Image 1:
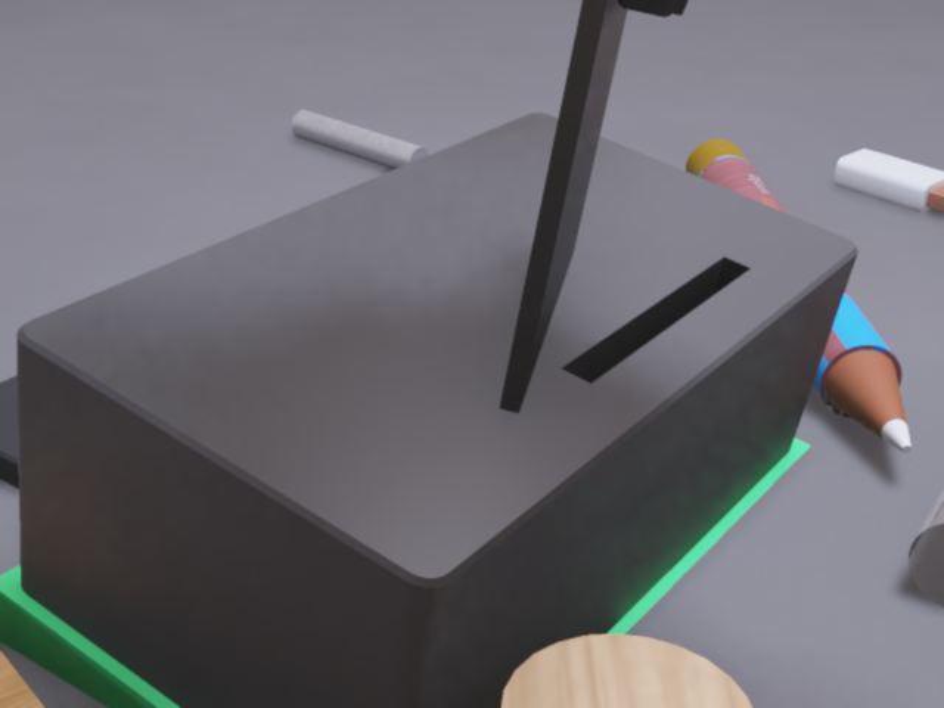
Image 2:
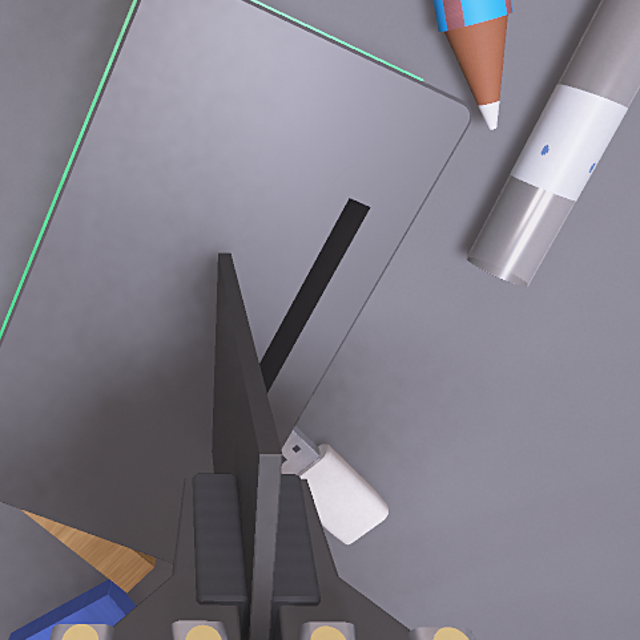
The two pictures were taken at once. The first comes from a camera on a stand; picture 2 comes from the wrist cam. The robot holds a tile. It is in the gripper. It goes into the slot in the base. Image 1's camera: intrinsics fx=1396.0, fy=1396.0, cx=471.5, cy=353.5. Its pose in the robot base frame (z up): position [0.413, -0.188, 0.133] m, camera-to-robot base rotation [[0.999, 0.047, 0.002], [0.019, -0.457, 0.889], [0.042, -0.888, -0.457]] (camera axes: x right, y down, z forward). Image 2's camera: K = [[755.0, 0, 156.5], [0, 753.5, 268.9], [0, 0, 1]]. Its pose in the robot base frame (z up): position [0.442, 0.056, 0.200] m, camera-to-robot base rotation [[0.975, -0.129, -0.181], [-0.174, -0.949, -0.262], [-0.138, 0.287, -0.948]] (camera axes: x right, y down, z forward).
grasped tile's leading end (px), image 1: [540, 323]
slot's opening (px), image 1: [664, 314]
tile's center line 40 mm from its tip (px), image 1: [597, 58]
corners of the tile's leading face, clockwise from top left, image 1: [557, 249], [573, 253], [518, 414], [498, 409]
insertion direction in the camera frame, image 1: [-0.16, 0.84, 0.52]
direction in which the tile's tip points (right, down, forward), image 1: [-0.16, 0.84, 0.52]
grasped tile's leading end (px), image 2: [220, 357]
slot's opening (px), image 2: [302, 307]
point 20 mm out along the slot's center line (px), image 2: [320, 348]
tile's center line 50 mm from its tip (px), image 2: [243, 500]
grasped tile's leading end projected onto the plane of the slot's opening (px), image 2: [220, 356]
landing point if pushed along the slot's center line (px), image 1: [539, 324]

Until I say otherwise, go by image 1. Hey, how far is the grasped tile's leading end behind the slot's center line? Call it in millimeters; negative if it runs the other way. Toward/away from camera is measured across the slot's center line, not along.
-11.6

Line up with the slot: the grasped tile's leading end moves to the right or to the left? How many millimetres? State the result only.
right, 17.2 mm

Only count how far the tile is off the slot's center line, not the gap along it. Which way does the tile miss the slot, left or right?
left

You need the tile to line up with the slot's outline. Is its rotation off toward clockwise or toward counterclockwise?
It's off toward counterclockwise.

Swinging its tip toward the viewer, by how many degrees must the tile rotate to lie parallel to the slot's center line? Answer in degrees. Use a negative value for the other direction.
0

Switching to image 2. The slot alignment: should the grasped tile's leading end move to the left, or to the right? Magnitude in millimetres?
right, 19.8 mm

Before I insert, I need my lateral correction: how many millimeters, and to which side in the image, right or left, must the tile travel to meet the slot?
19.8 mm, right
